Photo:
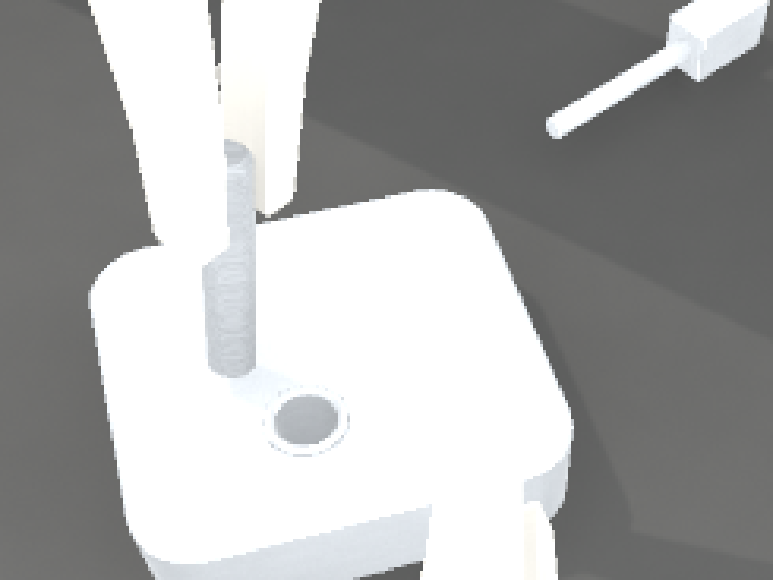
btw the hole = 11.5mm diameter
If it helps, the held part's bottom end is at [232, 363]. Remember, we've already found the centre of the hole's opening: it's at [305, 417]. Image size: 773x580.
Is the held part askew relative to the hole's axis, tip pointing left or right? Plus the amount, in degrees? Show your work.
Tip at [232, 363]
20 mm back along its center line: [229, 288]
If it were straight, that would be at [208, 288]
The difference has a component of 19.7 px right
At about 5.99 px/mm, that's 19.7 / 5.99 = 3.3 mm
Its back end leans asin(3.3 / 20) = 9° that way, so its tip points left
Answer: 9° left
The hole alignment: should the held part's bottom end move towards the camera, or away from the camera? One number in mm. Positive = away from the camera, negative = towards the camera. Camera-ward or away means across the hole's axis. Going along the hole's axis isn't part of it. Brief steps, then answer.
Tip at [232, 363], hole at [305, 417]
Gap along the axis ≈ 2.0 mm
Pushed straight in, it lands at [234, 370]
Its miss has a component of 62.2 px away from the camera
Scale that way ≈ 4.26 px/mm
Offset = 62.2 / 4.26 = 14.6 mm
Answer: -14.6
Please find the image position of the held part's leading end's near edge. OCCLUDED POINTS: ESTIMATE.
[235, 376]
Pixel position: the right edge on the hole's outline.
[336, 409]
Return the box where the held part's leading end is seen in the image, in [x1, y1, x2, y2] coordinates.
[214, 350, 249, 376]
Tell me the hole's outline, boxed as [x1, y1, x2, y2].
[273, 392, 337, 443]
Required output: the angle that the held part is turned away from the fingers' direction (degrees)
0
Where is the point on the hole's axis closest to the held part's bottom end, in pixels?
[304, 410]
